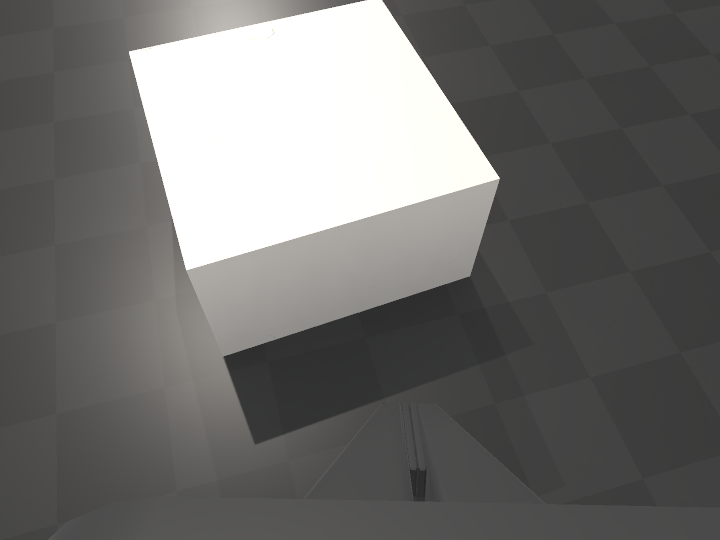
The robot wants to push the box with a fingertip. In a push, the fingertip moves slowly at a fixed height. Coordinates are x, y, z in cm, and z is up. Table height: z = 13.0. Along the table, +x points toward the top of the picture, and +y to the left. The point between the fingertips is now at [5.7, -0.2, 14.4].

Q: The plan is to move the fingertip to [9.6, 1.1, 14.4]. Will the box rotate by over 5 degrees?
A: No.
